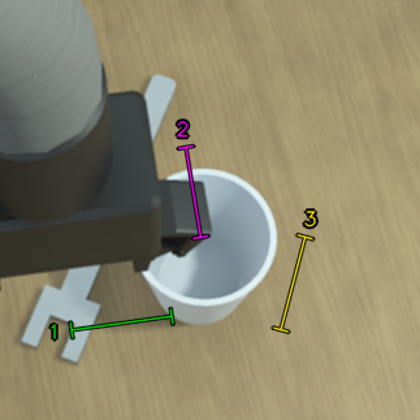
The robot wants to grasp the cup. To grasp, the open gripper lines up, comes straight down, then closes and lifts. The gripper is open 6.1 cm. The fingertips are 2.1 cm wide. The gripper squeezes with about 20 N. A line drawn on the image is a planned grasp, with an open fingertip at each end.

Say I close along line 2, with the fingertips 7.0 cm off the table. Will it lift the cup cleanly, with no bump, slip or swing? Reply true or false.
true
